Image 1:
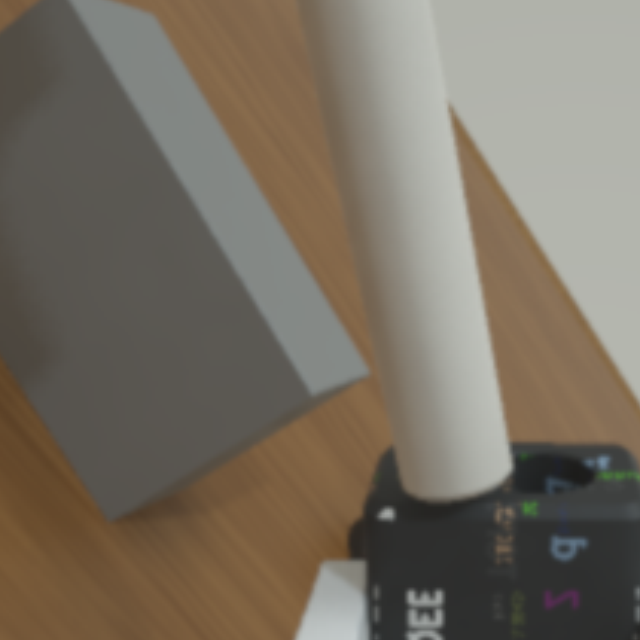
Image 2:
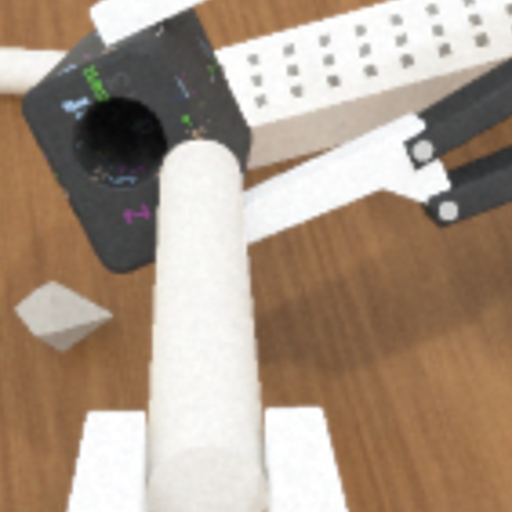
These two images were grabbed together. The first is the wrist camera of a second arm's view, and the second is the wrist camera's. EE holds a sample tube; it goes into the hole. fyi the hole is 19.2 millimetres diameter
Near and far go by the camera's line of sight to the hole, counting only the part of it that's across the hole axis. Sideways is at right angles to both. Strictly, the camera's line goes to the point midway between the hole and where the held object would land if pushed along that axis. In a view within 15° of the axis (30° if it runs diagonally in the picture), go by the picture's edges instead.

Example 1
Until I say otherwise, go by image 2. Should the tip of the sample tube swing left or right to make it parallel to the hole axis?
right

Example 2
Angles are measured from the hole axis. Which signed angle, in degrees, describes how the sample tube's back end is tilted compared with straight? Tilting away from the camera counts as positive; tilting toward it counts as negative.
+5°

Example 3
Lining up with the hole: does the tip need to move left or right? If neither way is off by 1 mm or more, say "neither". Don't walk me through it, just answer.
left

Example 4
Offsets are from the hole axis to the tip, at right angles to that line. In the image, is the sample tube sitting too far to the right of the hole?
Yes
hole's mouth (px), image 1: (537,470)
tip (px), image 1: (458,480)
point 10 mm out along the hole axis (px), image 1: (538,411)
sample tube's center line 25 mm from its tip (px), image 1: (425,317)
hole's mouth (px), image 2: (119,144)
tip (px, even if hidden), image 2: (200,175)
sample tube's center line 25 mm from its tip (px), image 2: (201,228)
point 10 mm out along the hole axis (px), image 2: (112,156)
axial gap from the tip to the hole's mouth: 3.2 mm
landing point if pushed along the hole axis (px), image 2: (201,171)
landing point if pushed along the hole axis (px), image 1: (458,500)
